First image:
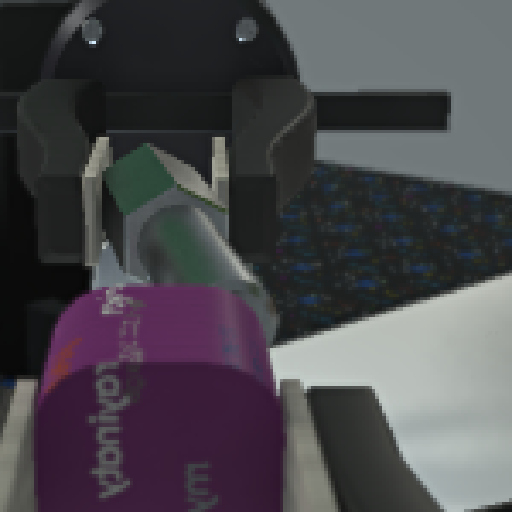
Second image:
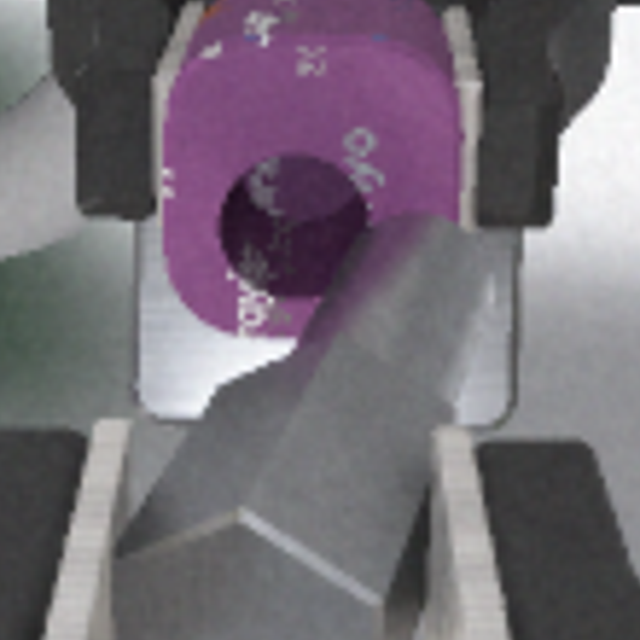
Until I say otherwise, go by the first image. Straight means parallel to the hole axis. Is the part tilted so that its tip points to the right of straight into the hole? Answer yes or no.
yes
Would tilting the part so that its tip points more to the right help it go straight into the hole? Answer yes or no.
no
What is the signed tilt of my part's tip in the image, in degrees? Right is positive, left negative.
10°
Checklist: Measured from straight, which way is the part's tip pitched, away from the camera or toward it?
The tip is pitched 3° away from the camera.
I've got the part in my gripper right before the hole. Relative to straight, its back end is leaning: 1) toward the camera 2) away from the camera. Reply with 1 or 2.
1
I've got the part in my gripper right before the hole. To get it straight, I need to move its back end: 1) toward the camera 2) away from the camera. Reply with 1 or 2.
2
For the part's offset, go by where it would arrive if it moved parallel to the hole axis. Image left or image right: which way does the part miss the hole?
Image right
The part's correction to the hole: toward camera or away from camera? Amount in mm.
Away from camera, 1 mm.
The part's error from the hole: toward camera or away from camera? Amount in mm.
Toward camera, 1 mm.
